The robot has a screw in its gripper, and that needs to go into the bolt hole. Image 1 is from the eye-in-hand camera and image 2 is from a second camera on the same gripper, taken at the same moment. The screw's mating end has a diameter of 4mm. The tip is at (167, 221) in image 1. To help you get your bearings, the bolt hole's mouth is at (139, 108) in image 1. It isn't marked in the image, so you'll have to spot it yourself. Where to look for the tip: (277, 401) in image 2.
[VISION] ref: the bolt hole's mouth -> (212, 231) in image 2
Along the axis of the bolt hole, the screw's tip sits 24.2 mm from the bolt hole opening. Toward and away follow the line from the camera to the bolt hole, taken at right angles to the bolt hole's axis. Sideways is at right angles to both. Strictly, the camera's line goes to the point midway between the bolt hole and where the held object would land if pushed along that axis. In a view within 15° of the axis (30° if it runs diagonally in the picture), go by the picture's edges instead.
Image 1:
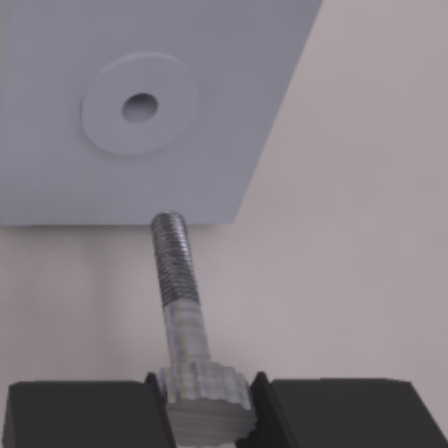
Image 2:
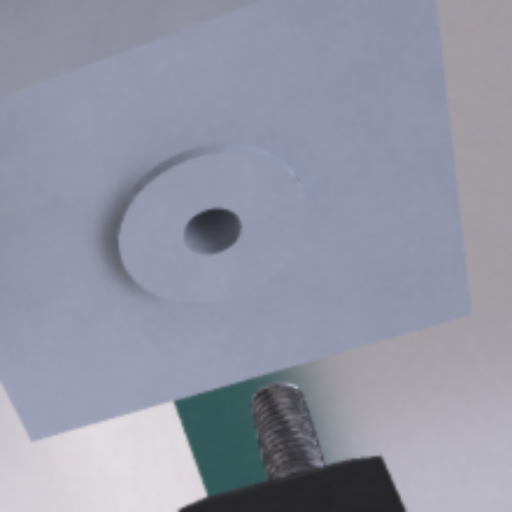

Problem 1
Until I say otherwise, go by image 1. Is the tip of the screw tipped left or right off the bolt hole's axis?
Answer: right
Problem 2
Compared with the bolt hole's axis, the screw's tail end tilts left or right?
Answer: left
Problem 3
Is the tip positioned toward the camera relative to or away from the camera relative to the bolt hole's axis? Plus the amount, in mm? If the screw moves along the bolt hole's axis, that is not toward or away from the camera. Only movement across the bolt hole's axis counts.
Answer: 1 mm toward
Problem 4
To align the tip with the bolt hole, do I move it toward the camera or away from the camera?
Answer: away
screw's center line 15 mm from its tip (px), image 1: (184, 326)
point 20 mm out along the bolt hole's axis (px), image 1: (178, 198)
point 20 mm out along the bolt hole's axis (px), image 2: (268, 384)
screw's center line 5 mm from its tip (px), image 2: (289, 446)
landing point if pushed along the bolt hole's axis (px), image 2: (206, 210)
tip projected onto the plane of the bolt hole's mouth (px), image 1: (122, 108)
